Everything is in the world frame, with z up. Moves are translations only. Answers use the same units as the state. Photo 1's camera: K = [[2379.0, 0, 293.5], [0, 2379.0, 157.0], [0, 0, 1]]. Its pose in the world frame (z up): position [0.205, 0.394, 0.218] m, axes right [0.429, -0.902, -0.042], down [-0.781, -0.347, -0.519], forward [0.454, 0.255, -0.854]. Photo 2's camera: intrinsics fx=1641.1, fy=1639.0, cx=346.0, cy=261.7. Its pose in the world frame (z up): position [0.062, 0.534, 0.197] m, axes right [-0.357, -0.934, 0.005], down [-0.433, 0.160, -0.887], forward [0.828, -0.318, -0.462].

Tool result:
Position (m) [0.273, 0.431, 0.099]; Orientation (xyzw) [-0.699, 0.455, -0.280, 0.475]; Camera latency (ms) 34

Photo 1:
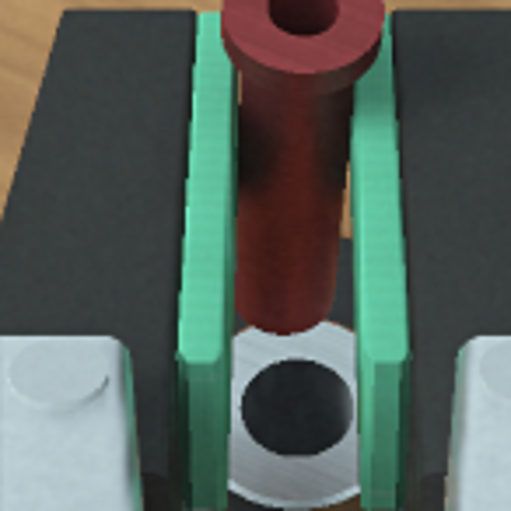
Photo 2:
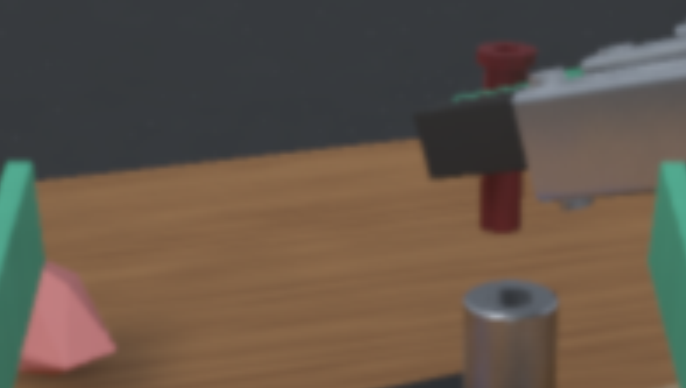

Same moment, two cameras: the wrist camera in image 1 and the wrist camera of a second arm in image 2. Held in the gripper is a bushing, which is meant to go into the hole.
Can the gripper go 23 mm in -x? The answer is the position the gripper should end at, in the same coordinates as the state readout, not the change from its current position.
[0.250, 0.431, 0.099]
